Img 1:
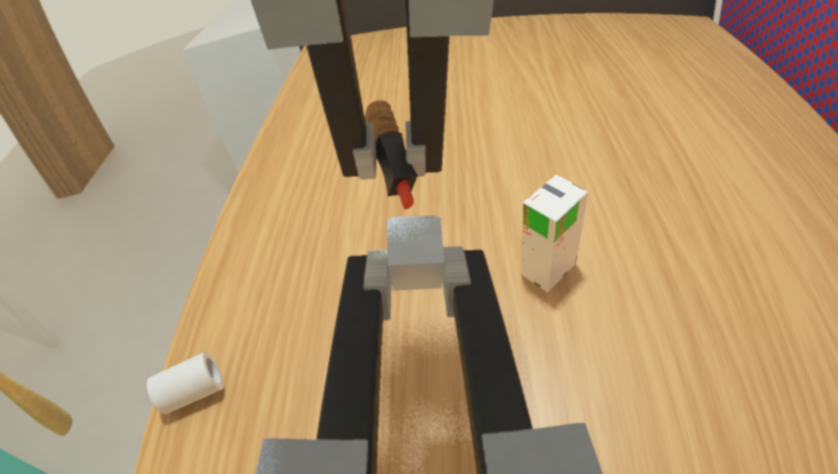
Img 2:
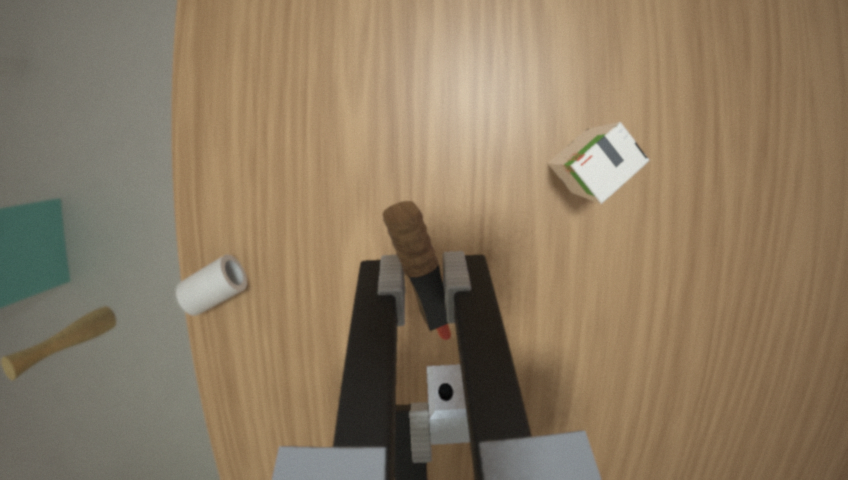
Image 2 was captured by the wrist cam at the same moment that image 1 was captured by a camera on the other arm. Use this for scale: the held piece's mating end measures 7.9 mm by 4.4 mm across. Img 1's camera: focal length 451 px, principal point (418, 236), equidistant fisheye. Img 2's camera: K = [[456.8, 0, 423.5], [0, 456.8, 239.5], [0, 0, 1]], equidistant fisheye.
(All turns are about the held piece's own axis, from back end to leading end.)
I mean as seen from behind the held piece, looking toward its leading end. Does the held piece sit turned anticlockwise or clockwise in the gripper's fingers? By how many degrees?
15° anticlockwise

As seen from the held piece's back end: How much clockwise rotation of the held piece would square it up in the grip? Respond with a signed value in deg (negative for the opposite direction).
+15
